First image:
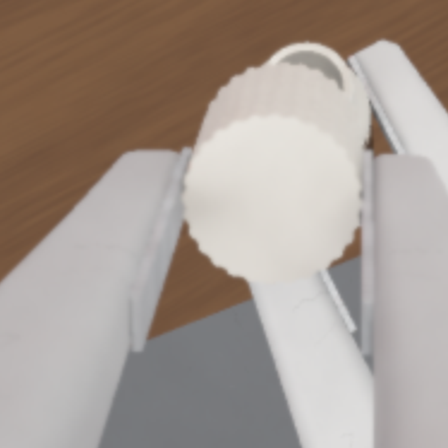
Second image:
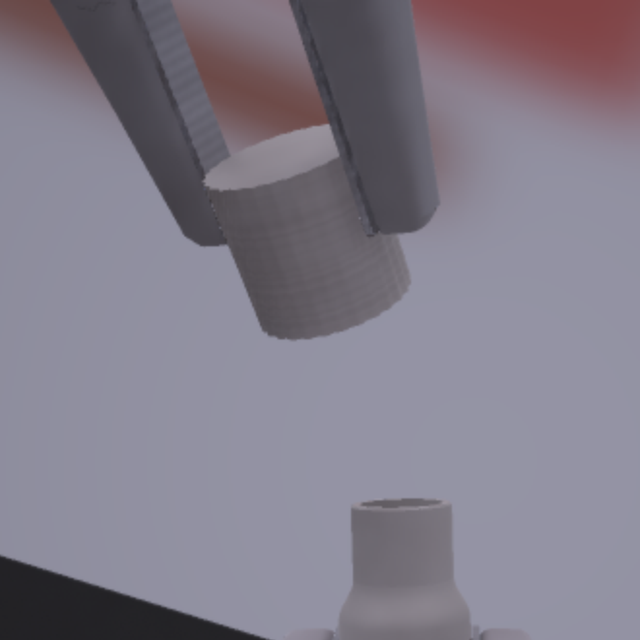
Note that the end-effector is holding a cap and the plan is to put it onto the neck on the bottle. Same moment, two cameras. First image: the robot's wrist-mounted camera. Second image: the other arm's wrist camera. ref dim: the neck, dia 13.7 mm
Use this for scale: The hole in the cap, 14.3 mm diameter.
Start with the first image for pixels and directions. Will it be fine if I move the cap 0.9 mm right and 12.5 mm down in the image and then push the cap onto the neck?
Not yet. That move goes the wrong way. Tilt the cap's tail end 31° up in the image, pivoting on its leading end. Shift the cap 0.9 mm right and 12.5 mm up in the image. Then push it straight on.
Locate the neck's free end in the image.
[305, 88]
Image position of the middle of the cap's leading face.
[282, 139]
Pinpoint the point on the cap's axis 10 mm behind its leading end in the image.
[277, 170]
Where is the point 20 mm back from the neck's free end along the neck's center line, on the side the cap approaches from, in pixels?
[295, 52]
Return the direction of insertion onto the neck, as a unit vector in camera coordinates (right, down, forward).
[0.03, 0.32, 0.95]
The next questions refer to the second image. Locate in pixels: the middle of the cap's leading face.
[335, 300]
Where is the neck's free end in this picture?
[401, 503]
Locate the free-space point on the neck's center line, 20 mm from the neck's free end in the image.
[397, 354]
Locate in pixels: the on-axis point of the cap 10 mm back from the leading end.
[309, 226]
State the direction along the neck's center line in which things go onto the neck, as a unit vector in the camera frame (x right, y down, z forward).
[0.02, 1.00, 0.07]
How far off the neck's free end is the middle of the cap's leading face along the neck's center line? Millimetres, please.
26.5 mm
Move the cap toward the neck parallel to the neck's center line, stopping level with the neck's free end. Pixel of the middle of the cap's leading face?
[342, 513]
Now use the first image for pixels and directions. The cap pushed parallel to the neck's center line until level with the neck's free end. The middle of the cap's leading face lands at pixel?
[297, 176]
